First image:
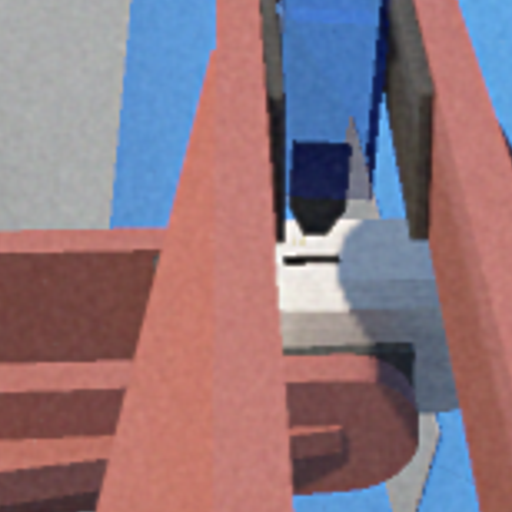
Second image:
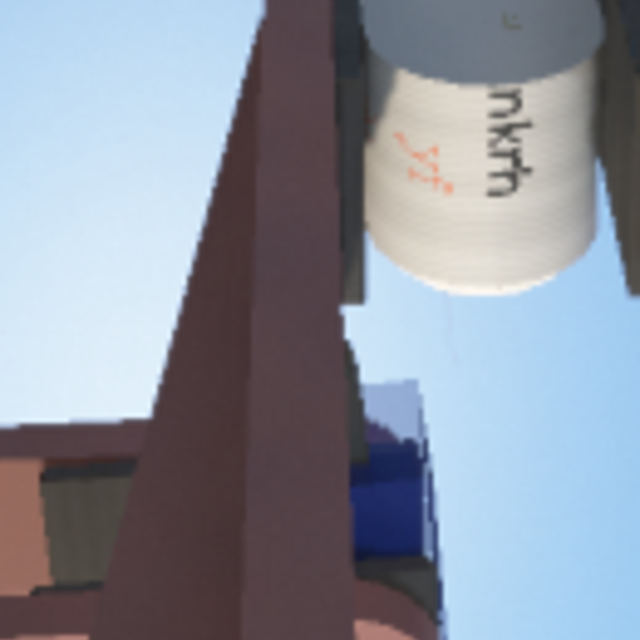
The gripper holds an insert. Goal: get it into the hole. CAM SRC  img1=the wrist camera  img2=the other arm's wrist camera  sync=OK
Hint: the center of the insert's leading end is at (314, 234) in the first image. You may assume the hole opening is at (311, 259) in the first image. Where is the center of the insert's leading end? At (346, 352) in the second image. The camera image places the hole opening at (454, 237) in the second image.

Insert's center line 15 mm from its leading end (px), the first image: (326, 99)
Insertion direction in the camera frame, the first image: [0.01, 0.90, 0.44]
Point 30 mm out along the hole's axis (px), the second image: (452, 609)
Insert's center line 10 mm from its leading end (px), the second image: (358, 469)
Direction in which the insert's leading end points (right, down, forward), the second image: [-0.08, -0.87, -0.48]
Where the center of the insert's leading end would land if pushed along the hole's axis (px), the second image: (345, 243)
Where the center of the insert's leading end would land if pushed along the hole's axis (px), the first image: (313, 302)

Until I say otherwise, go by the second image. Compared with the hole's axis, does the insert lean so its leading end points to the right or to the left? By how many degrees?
Left, 4 degrees

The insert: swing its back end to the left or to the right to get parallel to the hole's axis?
Left

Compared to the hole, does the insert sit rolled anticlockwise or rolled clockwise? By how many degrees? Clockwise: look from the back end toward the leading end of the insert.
Clockwise, 2 degrees

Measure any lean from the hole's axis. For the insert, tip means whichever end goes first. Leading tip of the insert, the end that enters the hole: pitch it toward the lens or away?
Away

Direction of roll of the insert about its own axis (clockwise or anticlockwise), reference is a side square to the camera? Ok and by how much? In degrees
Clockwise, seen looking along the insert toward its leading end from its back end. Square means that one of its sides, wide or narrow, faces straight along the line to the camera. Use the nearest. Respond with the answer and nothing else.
Clockwise, 1 degree

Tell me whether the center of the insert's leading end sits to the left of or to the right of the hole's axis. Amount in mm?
Left, 6.9 mm
